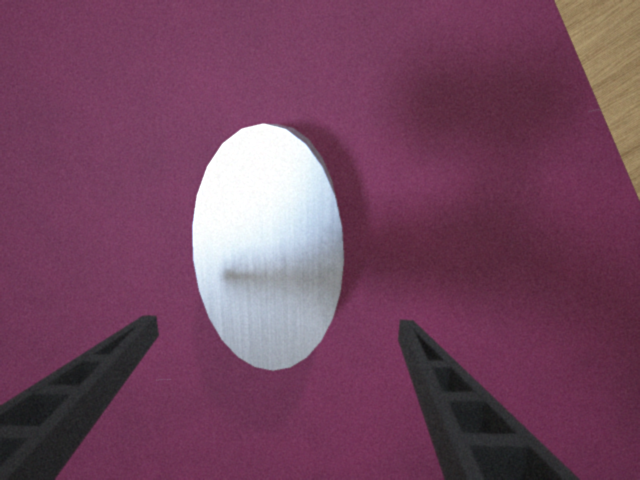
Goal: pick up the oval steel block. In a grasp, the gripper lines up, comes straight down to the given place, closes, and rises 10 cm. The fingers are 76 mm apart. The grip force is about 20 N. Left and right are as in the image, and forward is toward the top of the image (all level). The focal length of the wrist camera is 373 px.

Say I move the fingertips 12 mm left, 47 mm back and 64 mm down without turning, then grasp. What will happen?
It slips out as the fingers close.

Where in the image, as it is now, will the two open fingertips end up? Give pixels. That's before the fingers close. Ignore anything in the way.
(198, 342) and (345, 344)

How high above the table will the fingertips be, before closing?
21 mm

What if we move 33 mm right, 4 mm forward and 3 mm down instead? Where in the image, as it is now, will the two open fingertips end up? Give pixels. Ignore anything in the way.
(263, 309) and (501, 313)

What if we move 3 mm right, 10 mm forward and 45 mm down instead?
(205, 249) and (385, 252)

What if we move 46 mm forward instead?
(136, 178) and (409, 183)
